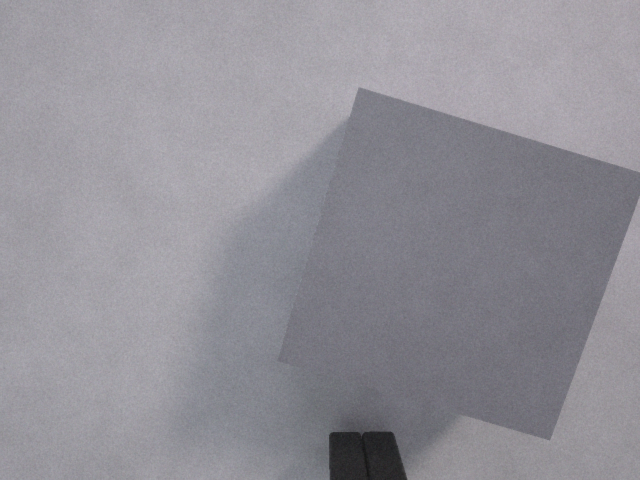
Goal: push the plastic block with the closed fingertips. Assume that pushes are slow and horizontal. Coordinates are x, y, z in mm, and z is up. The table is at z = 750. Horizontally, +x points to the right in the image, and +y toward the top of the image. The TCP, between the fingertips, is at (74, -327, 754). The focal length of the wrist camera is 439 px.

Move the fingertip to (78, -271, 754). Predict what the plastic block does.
It slides, and turns clockwise by about 15° (seen from above).
